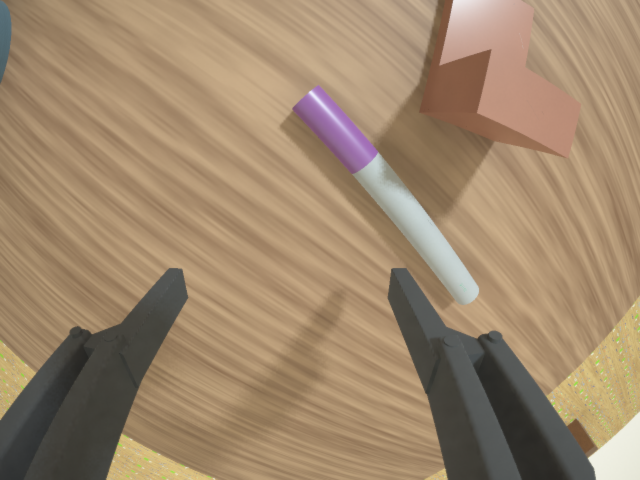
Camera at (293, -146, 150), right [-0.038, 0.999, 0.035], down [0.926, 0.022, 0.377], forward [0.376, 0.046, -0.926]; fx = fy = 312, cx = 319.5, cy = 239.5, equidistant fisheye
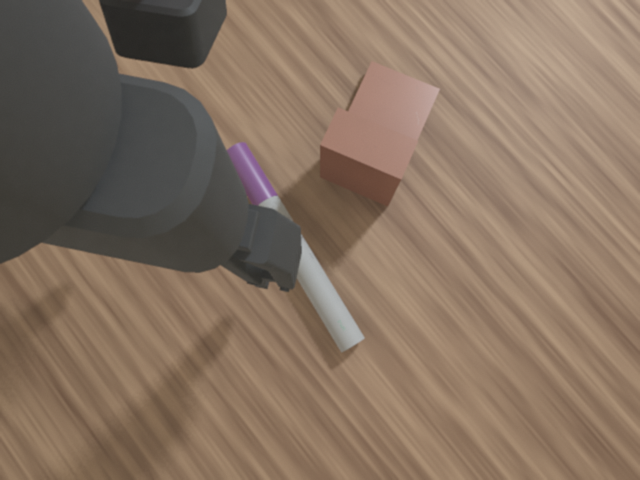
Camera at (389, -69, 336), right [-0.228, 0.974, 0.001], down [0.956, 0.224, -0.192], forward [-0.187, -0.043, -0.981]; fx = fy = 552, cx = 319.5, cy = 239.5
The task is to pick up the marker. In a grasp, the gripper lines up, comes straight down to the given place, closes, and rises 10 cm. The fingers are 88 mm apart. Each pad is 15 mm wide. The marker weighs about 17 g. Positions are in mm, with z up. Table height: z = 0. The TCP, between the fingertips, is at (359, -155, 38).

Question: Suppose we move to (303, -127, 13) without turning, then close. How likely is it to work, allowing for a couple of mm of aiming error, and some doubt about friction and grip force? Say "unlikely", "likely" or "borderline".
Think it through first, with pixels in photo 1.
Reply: Open fingertips: (251, 145) and (444, 150)
Their height above the table: 13 mm
Way in: clear.
The fingers overlap it by 3 mm from their tips.
They meet a corner or a slope.
That's too steep for friction to hold.
Answer: unlikely

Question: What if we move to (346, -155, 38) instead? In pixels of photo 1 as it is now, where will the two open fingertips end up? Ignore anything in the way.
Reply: (180, 255) and (393, 255)

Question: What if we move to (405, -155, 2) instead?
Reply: (217, 320) and (364, 320)

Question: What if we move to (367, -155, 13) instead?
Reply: (203, 272) and (375, 272)

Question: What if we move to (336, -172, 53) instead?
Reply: (124, 246) and (358, 246)

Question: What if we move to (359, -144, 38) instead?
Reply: (207, 285) and (411, 283)

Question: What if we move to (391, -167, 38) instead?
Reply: (174, 338) and (353, 342)
